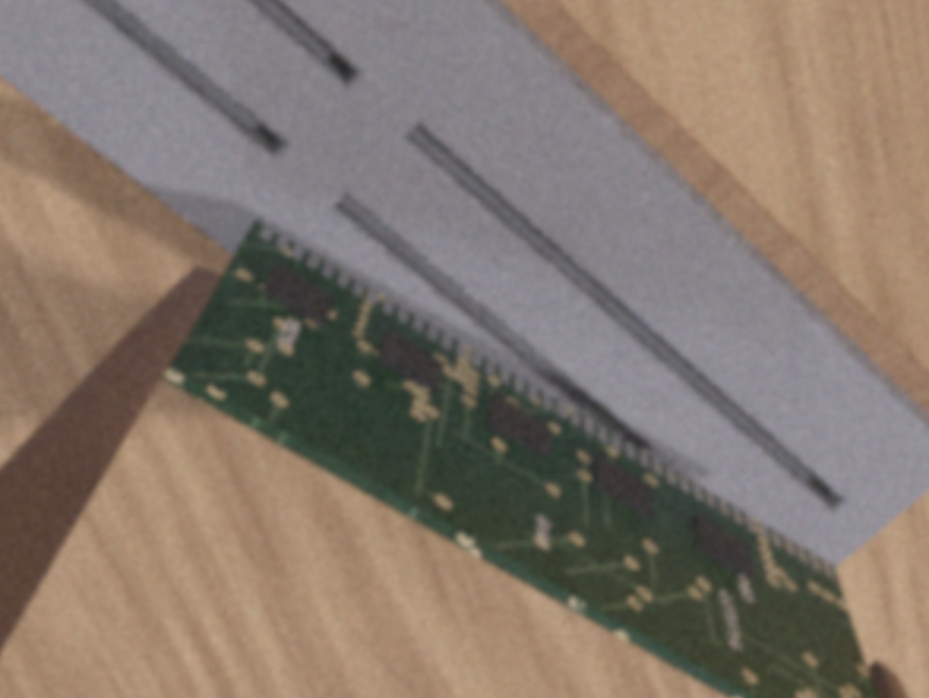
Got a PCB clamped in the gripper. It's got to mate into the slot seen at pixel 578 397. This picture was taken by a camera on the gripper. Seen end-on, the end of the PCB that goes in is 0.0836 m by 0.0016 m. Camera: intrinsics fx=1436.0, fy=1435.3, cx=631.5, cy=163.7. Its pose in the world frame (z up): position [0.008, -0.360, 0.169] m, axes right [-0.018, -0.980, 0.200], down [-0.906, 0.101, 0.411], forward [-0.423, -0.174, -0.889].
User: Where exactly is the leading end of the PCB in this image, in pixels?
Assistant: (556, 405)

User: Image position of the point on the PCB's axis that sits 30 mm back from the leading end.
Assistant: (556, 542)

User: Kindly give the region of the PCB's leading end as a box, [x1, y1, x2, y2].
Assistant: [263, 226, 822, 566]

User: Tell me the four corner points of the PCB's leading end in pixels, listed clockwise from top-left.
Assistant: (270, 226), (822, 557), (814, 566), (263, 237)

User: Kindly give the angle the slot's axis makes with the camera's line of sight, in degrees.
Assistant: 35.1°

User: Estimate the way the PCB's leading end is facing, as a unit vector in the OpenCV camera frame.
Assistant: [-0.05, -0.30, 0.95]

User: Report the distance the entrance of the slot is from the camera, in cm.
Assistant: 19.0 cm

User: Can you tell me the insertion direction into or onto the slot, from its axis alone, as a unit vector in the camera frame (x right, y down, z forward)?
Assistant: [-0.20, -0.41, 0.89]

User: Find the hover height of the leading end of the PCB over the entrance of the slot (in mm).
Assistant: 12.0 mm

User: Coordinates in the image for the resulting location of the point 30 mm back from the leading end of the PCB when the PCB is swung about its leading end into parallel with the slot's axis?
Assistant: (601, 570)

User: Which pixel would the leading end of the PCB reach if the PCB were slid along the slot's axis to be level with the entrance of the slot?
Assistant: (541, 352)

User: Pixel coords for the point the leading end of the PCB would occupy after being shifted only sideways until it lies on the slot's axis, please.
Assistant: (595, 451)

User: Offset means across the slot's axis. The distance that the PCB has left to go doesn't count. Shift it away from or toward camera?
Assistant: Away

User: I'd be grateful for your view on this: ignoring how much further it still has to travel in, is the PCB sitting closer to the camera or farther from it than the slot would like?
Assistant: closer

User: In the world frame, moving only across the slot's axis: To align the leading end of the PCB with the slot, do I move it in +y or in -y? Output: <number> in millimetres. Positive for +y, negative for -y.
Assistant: -4.5

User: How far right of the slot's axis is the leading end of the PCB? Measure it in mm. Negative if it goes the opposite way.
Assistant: -3.0

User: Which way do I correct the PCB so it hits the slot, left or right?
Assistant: right

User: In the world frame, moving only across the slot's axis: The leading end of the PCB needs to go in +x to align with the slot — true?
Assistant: No

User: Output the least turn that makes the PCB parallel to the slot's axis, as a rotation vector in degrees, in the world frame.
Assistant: [8, -7, 0]

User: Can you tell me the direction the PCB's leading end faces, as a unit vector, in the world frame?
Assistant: [-0.13, -0.15, -0.98]

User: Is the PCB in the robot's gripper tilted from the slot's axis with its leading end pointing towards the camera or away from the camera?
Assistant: Away

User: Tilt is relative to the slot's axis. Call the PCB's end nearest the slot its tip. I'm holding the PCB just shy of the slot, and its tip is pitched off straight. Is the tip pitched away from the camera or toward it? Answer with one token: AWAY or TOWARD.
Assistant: AWAY

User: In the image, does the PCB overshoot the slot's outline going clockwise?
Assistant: No.

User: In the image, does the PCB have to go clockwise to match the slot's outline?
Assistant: Yes.

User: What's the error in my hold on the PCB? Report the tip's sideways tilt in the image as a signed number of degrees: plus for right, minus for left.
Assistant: 6.8°
